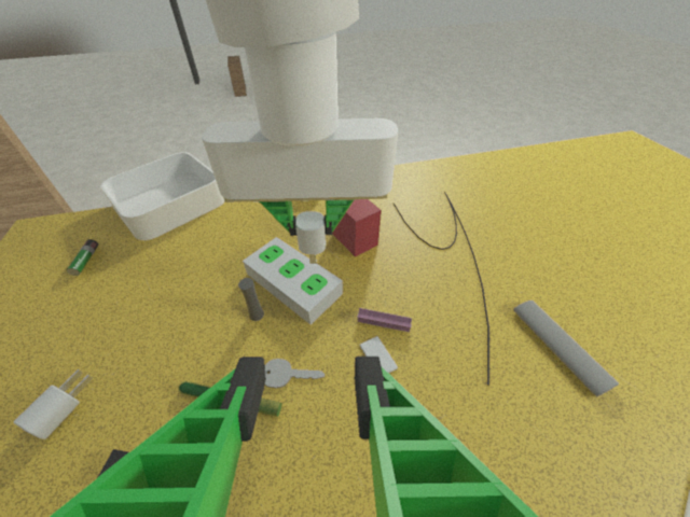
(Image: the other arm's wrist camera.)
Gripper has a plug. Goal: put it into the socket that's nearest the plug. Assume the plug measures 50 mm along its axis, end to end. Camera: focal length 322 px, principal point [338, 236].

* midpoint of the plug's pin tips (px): [313, 258]
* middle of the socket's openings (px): [314, 284]
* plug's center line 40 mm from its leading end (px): [310, 228]
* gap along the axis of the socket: 0.0426 m
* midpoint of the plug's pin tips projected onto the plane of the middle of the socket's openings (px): [316, 285]
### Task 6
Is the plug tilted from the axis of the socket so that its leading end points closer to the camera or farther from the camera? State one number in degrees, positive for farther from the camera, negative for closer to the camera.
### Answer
1
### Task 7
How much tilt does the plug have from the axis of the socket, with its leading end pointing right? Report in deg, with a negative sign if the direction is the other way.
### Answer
-1
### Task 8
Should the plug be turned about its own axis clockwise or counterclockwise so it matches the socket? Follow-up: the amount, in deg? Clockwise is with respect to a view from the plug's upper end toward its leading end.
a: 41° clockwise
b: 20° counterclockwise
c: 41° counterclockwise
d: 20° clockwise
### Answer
a
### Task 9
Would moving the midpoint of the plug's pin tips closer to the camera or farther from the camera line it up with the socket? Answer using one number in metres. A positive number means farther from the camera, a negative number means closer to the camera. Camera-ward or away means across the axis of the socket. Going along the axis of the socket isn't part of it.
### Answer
0.0027
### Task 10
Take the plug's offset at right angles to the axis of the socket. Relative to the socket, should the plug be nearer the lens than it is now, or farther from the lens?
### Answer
Farther
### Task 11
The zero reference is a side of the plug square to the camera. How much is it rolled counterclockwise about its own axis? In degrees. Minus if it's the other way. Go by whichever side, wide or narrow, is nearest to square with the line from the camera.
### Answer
-7
